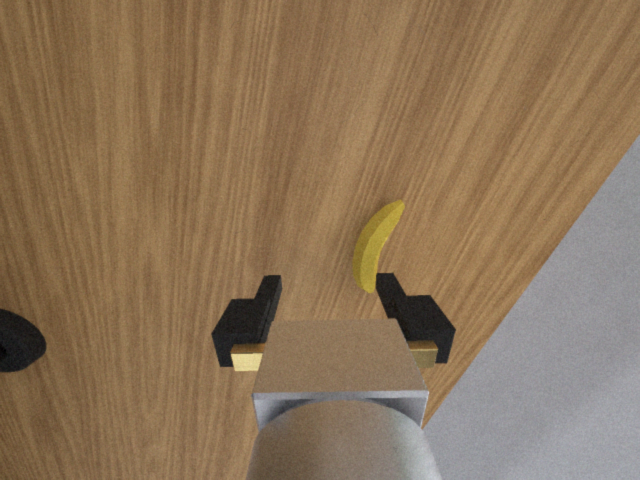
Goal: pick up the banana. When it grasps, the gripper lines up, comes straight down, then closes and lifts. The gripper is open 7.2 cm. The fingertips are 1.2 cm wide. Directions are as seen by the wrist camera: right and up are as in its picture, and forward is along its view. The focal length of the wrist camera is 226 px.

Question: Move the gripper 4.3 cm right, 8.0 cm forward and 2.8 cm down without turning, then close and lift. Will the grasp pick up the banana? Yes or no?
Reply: No

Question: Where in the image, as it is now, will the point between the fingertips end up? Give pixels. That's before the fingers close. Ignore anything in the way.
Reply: (364, 293)

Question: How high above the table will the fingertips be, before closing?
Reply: 1.4 cm

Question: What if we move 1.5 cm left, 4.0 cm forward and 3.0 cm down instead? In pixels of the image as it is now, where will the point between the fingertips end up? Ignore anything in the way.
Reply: (311, 305)

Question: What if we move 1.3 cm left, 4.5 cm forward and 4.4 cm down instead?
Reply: (313, 318)

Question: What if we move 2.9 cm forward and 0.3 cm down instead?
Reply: (327, 278)

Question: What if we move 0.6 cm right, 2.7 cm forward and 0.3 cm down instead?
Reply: (334, 278)

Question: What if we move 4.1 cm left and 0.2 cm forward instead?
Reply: (275, 280)

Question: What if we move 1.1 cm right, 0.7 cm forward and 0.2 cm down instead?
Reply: (342, 281)

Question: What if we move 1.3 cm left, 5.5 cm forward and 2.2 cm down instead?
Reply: (313, 292)

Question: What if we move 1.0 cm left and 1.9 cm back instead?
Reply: (315, 285)
